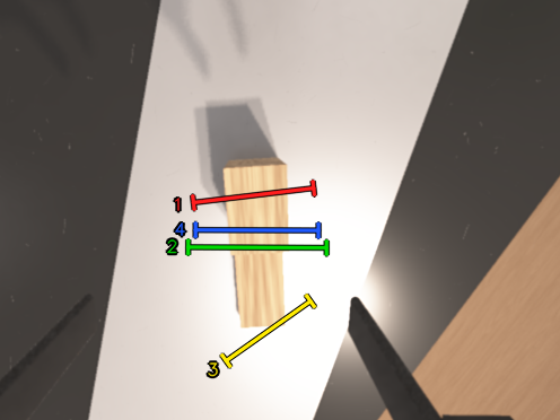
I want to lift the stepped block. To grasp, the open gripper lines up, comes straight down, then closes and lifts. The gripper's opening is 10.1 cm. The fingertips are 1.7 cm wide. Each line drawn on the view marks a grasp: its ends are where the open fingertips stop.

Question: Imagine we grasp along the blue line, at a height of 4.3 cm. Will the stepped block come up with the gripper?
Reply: Yes
